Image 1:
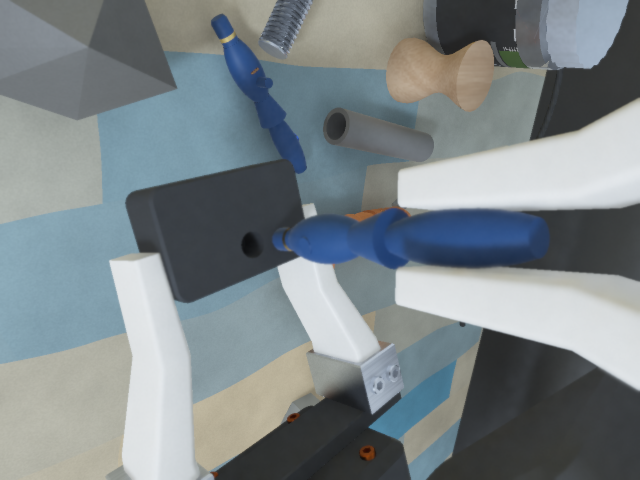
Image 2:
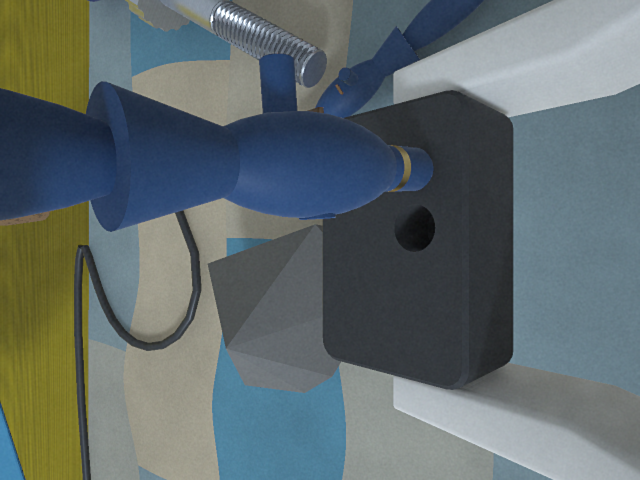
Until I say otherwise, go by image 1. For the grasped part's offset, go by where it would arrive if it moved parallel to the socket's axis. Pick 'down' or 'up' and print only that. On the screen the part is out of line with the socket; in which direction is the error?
up
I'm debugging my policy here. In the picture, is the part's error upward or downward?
Upward
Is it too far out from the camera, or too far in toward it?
Too far out from the camera, 8 mm.
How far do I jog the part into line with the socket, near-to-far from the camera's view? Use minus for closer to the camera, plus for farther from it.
-8 mm
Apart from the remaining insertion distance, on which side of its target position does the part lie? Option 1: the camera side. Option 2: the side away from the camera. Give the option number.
2
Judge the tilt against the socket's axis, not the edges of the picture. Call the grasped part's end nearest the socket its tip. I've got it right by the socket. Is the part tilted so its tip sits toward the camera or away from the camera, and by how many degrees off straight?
Tip away from the camera, 6°
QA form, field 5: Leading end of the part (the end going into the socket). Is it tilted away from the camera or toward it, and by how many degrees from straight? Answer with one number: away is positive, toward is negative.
6°
